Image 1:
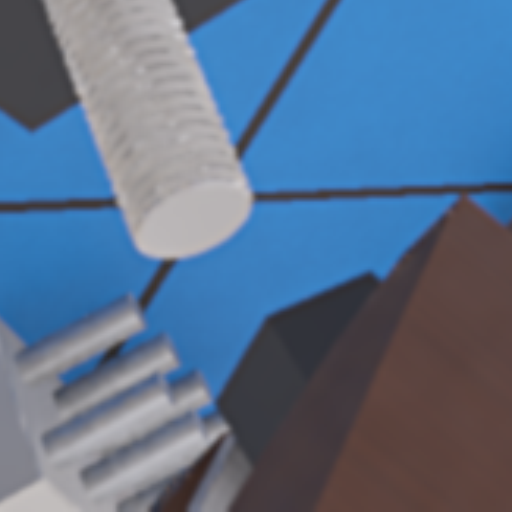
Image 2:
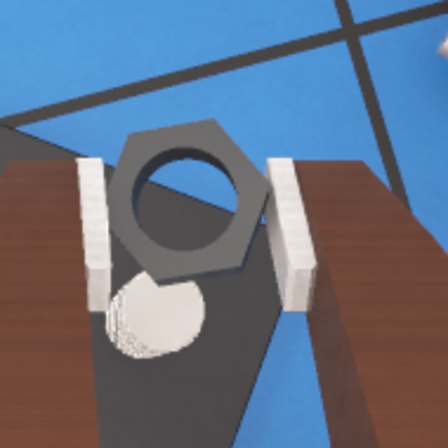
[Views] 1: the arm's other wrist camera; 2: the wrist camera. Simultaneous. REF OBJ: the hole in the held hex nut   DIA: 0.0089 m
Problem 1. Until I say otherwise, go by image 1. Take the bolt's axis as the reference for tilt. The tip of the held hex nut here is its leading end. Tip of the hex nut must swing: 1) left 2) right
2

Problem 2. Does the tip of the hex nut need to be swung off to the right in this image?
Yes.

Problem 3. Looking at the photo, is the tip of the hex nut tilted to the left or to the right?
To the left.

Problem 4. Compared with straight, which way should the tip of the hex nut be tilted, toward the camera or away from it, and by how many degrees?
Toward the camera, 5°

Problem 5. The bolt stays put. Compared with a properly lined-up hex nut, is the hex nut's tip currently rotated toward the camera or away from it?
The tip is rotated 5° away from the camera.

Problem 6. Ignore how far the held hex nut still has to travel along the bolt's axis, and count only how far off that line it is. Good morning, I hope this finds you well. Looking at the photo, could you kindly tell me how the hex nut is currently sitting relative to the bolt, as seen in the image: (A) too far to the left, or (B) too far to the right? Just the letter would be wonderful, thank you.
B

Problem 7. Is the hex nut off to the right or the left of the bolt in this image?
The right

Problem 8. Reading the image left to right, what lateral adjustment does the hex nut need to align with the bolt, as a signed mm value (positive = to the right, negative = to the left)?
-4.0 mm

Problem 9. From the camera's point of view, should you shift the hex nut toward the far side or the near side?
The near side

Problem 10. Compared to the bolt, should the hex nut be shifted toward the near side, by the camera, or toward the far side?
Toward the near side, 7.6 mm.

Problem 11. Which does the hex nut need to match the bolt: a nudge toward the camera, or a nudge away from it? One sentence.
It needs a nudge toward the camera.
